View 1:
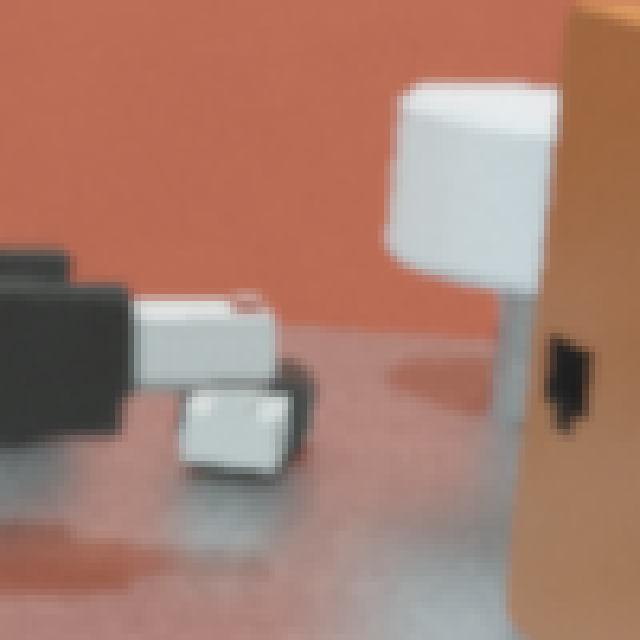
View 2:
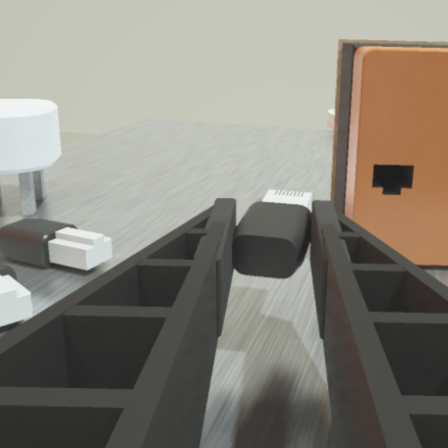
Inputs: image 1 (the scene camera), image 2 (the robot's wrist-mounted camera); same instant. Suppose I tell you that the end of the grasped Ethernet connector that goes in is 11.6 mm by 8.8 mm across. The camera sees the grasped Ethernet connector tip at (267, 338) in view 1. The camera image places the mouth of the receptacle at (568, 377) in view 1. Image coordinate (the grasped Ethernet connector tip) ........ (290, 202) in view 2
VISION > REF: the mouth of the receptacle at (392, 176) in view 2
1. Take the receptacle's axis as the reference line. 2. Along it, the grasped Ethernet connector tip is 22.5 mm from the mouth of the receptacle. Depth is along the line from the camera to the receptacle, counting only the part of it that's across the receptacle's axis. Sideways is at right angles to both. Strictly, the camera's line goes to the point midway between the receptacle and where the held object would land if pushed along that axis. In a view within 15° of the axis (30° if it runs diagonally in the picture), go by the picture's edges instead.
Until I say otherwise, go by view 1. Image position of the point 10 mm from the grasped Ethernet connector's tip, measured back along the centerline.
(175, 339)
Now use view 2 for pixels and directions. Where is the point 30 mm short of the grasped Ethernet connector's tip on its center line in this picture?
(267, 248)
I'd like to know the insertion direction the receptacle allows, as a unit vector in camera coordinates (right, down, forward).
[0.00, -0.30, 0.95]
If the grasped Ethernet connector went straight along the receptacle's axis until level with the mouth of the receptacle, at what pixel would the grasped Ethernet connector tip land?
(289, 182)
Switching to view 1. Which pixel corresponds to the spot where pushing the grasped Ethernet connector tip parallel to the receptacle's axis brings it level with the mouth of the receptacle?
(459, 345)
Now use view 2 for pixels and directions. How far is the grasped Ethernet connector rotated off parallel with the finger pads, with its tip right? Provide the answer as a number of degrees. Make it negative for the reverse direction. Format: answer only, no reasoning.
11
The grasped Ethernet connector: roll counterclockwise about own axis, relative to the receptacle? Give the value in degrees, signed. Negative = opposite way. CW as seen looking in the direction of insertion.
0
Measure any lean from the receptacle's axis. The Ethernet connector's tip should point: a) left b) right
a
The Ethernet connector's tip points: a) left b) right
b
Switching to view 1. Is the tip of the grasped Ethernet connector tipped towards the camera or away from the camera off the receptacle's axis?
Towards
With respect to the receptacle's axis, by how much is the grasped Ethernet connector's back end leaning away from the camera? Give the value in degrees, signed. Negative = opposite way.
11
